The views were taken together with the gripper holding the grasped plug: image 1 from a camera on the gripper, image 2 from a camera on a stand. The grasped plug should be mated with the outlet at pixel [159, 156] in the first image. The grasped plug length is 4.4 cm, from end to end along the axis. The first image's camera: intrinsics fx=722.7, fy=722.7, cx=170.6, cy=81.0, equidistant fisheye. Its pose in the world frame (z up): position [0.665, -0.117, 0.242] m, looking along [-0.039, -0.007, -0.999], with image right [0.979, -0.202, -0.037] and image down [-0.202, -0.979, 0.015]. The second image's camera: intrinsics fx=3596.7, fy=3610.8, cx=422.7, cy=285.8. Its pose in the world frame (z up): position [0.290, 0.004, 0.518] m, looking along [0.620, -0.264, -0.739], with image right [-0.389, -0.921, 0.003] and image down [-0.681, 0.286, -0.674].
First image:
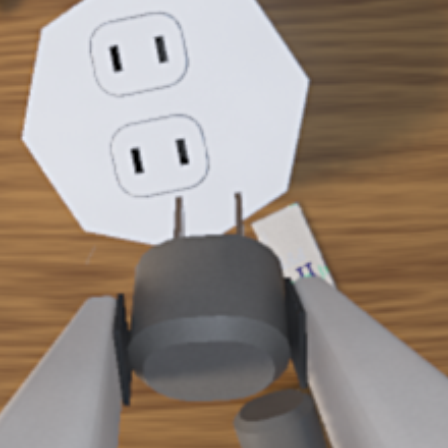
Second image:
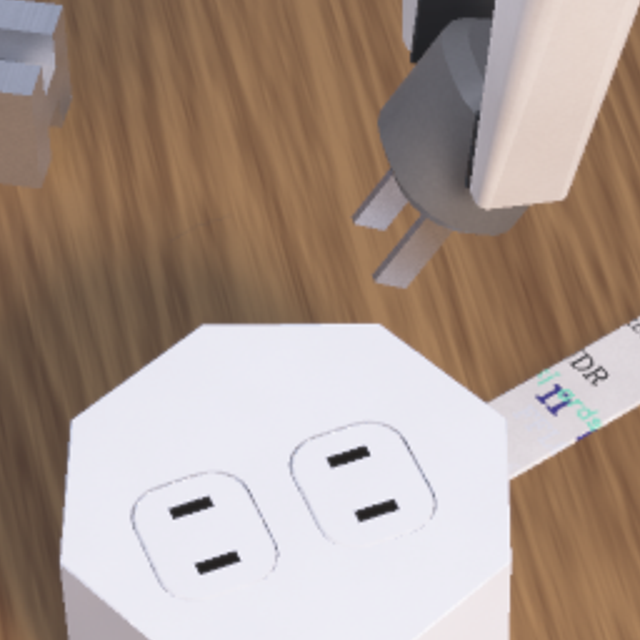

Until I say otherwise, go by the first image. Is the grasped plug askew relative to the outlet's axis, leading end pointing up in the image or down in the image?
Up
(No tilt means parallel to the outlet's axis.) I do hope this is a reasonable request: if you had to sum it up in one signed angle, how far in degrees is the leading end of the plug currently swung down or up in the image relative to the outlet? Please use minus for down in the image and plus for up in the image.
+32.4°
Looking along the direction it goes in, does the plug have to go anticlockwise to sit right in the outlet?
Yes
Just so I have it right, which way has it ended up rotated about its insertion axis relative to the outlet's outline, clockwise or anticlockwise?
Clockwise
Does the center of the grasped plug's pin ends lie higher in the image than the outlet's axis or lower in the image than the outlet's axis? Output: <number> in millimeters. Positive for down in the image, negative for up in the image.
5
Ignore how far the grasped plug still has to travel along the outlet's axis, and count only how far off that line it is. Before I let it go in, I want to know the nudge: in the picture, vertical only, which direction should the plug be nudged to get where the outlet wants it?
Up
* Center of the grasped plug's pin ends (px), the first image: [209, 203]
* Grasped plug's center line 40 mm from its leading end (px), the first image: [209, 354]
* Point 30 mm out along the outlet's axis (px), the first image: [152, 171]
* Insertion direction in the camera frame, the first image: [0.04, -0.01, 1.00]
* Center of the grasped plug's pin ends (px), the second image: [377, 254]
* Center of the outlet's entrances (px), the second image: [362, 483]
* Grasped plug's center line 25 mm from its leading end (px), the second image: [458, 153]
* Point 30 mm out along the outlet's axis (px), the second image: [360, 366]
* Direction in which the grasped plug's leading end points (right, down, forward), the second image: [-0.53, 0.64, 0.56]
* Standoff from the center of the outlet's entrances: 42 mm
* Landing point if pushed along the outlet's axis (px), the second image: [378, 421]
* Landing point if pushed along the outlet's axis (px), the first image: [207, 175]
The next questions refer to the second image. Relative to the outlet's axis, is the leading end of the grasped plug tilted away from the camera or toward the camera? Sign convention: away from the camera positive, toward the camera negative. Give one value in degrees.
-5.7
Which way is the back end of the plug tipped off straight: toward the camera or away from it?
The back end is tipped away from the camera.
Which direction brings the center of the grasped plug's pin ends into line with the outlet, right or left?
Left
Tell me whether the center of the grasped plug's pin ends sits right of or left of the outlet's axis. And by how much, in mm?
Right, 3 mm
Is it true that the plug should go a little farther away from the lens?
No
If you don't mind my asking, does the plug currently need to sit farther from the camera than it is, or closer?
closer
